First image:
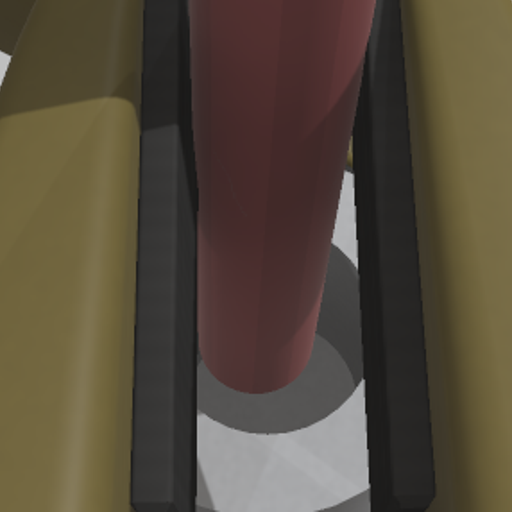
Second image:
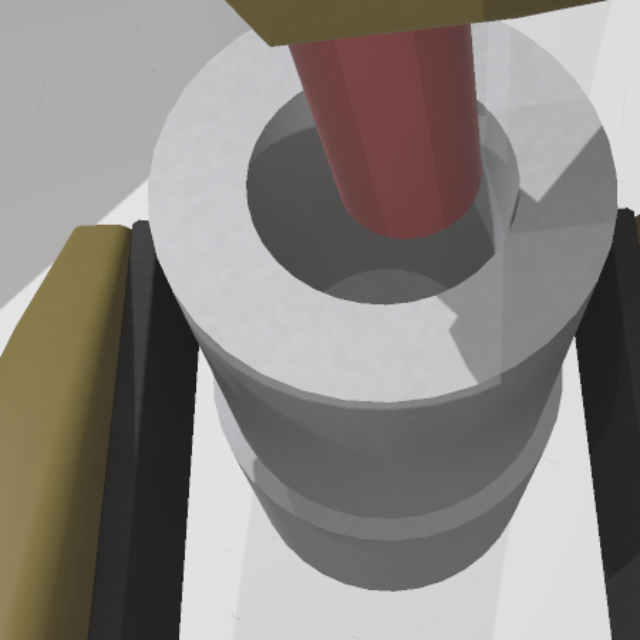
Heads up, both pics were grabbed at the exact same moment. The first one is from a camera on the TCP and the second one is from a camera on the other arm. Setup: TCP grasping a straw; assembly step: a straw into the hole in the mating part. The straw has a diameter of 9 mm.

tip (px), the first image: (255, 337)
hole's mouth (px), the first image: (268, 324)
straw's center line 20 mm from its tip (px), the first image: (264, 226)
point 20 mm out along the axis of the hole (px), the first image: (264, 242)
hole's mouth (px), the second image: (383, 180)
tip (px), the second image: (409, 173)
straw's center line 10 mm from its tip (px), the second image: (388, 76)
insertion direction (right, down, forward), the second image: [0.00, 0.38, 0.93]
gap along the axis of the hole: 0.9 mm
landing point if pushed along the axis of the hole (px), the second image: (409, 181)
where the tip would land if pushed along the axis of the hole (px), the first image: (256, 341)
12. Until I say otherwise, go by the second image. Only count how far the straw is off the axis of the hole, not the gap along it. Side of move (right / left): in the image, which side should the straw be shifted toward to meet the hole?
Left
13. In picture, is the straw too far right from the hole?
Yes
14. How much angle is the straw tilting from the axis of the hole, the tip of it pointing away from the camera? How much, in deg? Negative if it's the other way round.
1
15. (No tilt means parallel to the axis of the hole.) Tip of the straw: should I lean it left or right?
Left.
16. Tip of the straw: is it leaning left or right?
Right.
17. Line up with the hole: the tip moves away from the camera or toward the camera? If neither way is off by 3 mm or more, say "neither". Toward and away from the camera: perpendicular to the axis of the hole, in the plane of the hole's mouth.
neither
